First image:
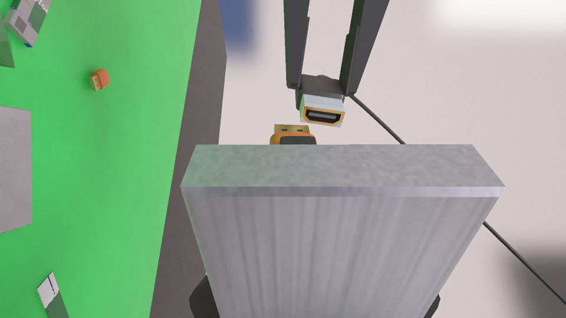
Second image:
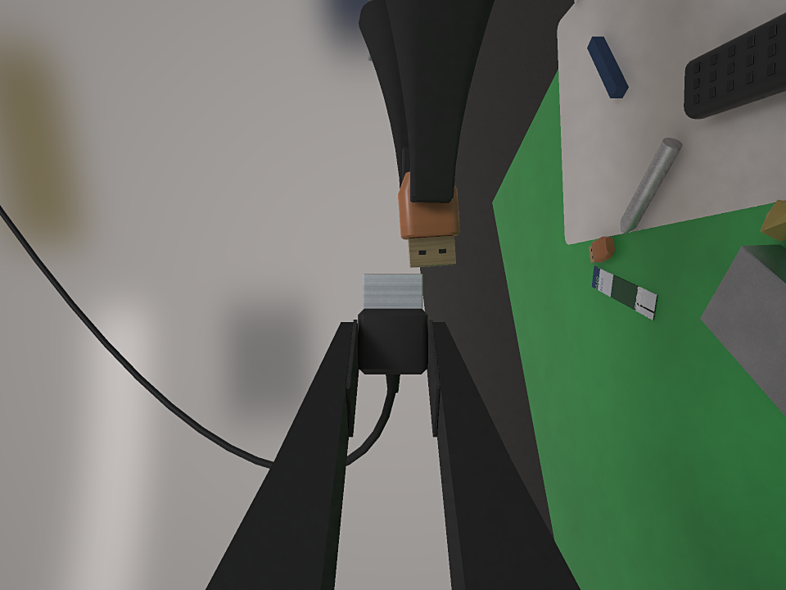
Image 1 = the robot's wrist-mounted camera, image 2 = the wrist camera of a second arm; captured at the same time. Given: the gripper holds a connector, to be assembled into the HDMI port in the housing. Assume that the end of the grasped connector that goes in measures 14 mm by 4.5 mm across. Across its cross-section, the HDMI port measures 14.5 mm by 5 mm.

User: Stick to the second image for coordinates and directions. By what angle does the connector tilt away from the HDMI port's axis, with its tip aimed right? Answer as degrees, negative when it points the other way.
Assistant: 4
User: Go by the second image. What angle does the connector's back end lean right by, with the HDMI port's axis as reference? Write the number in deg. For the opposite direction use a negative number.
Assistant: -4
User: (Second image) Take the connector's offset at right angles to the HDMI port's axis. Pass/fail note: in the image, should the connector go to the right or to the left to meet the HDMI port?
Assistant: To the left
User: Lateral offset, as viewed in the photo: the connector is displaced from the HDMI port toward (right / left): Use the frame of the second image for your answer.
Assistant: Right
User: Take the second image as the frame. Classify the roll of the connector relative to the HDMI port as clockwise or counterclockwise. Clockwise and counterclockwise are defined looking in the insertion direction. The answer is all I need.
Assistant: counterclockwise
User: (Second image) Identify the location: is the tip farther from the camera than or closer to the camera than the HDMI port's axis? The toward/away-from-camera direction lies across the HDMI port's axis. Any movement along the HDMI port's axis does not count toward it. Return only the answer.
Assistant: farther
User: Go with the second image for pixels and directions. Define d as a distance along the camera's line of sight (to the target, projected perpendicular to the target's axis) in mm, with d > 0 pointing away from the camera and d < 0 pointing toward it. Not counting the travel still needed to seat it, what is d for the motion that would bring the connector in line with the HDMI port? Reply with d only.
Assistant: -6.8
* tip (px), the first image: (290, 128)
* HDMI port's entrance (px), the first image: (322, 116)
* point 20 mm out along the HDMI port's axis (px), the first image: (327, 145)
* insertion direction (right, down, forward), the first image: [0.01, -0.63, 0.78]
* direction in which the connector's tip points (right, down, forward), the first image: [-0.06, -0.64, 0.77]
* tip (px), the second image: (432, 266)
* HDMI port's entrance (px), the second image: (393, 274)
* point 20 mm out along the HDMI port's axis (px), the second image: (393, 206)
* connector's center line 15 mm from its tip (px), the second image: (429, 217)
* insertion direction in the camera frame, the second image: [0.00, 1.00, 0.03]
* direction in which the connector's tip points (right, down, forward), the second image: [0.07, 1.00, 0.03]
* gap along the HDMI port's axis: 2.5 mm
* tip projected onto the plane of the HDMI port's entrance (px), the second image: (432, 274)
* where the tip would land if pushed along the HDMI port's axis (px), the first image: (290, 125)
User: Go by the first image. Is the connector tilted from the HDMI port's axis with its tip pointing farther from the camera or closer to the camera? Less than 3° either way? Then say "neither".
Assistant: neither
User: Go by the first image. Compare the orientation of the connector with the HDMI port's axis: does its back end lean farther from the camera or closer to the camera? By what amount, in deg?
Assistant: farther, 1°
